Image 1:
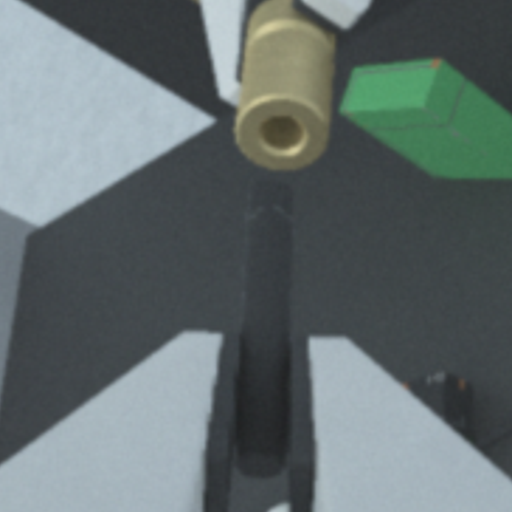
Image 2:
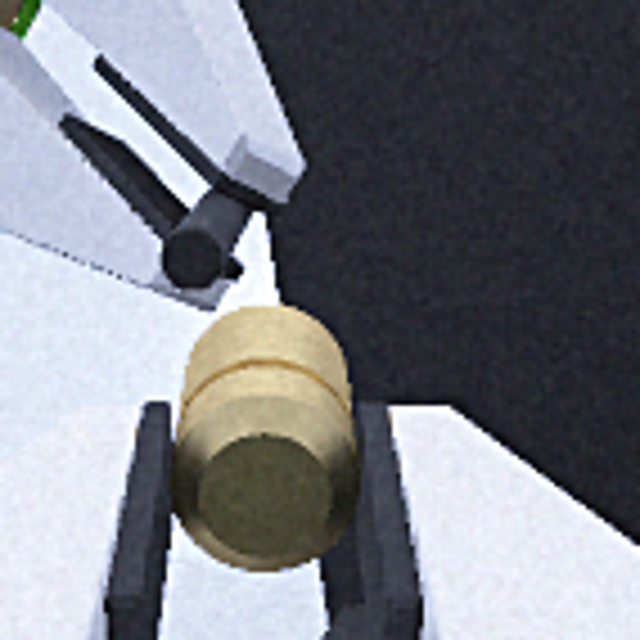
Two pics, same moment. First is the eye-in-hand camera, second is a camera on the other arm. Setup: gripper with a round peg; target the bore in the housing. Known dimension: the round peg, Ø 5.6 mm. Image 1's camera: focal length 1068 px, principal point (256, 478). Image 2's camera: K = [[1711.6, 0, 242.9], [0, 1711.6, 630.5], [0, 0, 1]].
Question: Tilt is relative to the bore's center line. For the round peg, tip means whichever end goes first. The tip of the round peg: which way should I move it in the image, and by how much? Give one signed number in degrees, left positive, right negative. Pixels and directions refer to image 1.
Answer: -2°
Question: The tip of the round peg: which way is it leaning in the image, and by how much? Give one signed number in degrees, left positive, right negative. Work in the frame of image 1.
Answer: 2°
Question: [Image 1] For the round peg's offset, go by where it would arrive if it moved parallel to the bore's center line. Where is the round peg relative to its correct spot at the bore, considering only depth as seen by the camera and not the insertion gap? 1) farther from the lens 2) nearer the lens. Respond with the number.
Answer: 2
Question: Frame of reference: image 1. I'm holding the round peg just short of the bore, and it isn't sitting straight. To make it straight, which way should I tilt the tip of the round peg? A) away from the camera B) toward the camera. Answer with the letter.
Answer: A
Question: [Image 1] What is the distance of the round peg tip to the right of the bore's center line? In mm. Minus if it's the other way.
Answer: -0.7
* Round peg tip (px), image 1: (271, 193)
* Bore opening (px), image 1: (282, 135)
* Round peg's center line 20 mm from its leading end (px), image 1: (265, 333)
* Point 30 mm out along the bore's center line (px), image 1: (266, 303)
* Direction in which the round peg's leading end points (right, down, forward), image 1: [0.04, -0.90, 0.44]
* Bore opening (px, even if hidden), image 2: (265, 382)
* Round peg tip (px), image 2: (191, 260)
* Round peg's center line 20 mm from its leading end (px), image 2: (213, 227)
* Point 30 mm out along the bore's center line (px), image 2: (266, 281)
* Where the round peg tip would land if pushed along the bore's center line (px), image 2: (181, 324)
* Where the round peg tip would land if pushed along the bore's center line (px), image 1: (281, 86)
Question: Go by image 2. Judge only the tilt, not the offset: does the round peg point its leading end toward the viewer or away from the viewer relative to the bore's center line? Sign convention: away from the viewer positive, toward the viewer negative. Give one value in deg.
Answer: -5
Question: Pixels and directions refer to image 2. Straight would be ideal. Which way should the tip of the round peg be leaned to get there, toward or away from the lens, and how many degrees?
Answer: Away from the lens, 5°
